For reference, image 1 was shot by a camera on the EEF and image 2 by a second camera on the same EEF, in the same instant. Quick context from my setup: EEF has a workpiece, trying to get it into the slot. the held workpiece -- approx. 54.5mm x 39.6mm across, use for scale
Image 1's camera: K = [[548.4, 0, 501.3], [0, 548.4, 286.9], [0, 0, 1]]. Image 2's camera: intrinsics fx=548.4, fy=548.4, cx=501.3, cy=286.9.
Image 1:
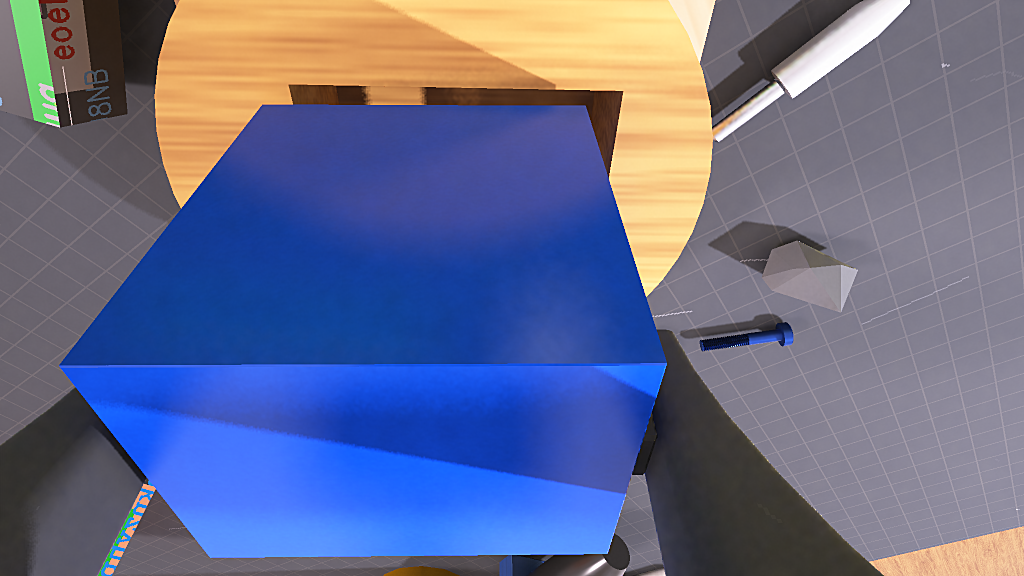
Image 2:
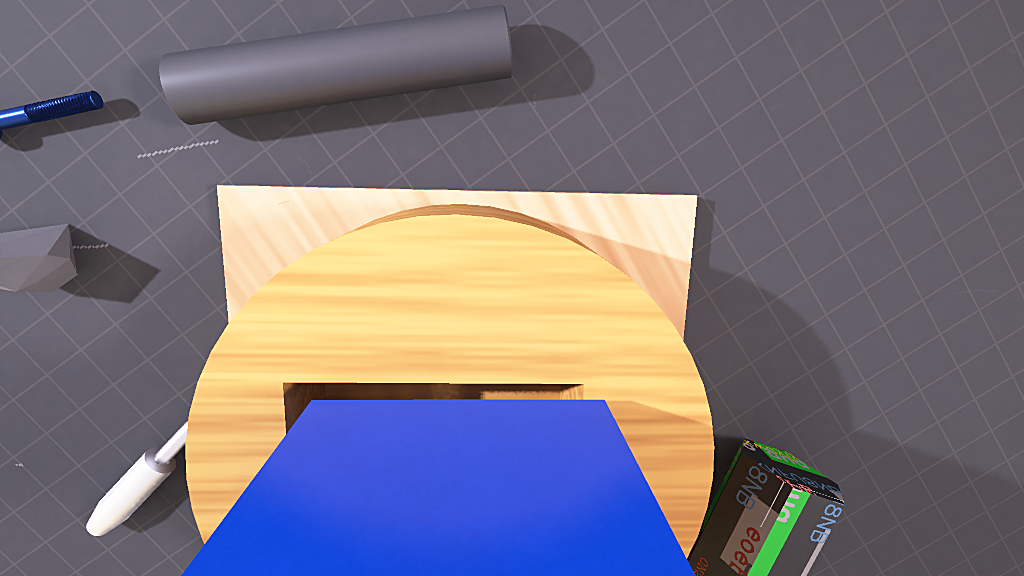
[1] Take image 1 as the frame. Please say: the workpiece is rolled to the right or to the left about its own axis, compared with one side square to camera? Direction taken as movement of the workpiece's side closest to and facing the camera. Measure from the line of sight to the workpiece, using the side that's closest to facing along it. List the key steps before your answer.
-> Across its leading end, its midline runs from [291, 204] to [574, 204]
Square to the camera, that would run from [287, 180] to [569, 227]
So it's rolled about 11° to the left
So: left

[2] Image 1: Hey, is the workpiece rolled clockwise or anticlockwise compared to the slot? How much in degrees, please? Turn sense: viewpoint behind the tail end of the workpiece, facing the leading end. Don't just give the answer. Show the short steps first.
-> Across its leading end, its midline runs from [291, 204] to [574, 204]
Matched to the slot, that would run from [290, 203] to [574, 206]
So it's rolled about 1° anticlockwise
So: 1° anticlockwise
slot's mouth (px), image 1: [460, 195]
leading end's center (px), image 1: [433, 204]
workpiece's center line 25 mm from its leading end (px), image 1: [420, 290]
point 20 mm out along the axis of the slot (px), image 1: [453, 257]
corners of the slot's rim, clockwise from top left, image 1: [288, 84], [623, 90], [591, 279], [333, 276]
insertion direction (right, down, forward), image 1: [0.00, -0.66, 0.75]
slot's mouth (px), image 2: [435, 483]
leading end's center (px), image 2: [459, 494]
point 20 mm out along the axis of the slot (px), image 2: [426, 551]
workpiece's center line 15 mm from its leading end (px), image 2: [456, 546]
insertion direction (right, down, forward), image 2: [-0.04, -0.21, 0.98]
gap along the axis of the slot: 3.7 mm
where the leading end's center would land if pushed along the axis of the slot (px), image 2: [460, 483]
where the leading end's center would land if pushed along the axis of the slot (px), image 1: [435, 194]
